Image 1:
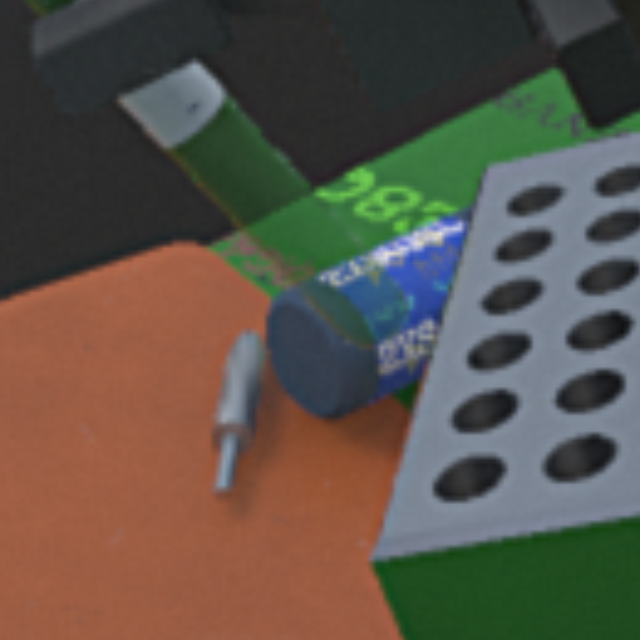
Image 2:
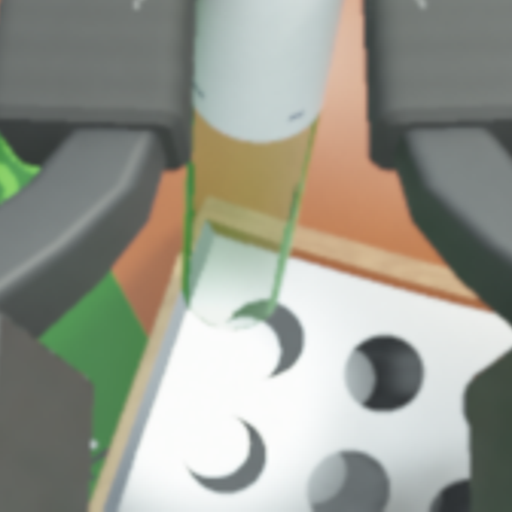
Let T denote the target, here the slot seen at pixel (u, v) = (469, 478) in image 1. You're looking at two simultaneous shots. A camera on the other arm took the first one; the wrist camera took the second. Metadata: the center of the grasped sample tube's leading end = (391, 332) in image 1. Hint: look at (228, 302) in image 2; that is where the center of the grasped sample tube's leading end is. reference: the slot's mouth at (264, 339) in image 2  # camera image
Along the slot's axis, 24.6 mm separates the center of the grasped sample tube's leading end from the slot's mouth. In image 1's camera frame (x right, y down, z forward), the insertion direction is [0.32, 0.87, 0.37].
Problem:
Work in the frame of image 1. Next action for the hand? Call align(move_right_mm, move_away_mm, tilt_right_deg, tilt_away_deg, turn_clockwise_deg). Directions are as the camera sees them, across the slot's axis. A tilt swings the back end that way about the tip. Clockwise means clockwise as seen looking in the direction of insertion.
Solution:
align(2.3, 5.2, 19, -1, 0)
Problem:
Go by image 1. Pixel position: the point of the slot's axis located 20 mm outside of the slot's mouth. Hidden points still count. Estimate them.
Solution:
(415, 338)
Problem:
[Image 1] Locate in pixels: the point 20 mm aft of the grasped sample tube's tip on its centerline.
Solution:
(276, 209)
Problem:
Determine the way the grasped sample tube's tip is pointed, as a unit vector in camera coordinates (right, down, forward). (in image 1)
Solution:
[0.61, 0.71, 0.36]
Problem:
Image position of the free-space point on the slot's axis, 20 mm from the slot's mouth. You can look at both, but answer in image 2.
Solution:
(283, 328)
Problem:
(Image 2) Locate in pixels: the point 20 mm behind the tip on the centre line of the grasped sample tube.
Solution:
(243, 192)
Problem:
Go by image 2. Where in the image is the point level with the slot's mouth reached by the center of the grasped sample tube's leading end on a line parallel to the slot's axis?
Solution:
(215, 321)
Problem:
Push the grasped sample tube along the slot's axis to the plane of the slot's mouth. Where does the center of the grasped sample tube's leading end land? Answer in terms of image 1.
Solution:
(460, 508)
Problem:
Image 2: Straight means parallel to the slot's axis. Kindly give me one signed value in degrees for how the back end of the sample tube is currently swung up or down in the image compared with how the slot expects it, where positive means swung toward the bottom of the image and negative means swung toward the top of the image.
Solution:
-19.2°
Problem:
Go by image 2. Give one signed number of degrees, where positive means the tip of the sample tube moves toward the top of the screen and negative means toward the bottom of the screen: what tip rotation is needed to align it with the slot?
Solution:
19.2
